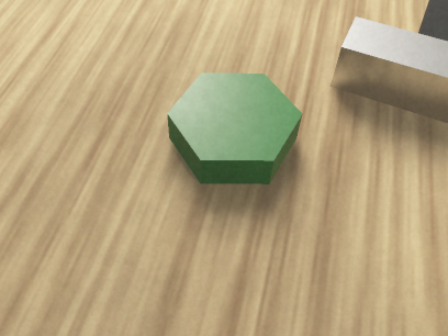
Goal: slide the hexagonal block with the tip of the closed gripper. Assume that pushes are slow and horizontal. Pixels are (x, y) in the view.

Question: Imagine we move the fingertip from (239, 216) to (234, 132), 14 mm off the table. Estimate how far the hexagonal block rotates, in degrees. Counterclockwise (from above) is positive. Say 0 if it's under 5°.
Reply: 0

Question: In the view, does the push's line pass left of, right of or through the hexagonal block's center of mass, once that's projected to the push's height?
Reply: Through it

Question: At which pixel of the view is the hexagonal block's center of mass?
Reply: (233, 126)

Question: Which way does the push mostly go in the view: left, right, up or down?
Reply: up
